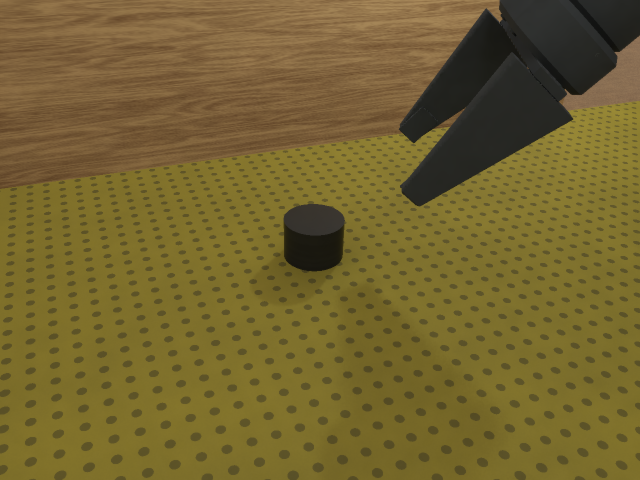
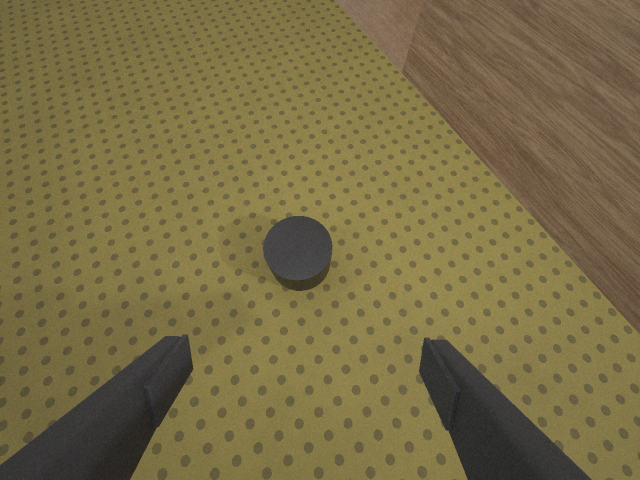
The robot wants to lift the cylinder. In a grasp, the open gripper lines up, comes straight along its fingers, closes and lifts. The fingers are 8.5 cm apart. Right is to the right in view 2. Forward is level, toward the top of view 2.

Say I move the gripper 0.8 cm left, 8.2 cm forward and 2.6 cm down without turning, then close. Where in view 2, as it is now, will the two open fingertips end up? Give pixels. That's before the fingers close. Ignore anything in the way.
(223, 198) and (370, 200)

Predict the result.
The fingers miss it, and close on air.

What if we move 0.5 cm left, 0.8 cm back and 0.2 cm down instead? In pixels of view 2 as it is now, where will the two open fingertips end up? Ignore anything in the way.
(175, 376) and (408, 379)

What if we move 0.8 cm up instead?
(181, 351) and (429, 354)

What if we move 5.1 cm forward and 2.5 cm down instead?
(229, 248) and (390, 250)
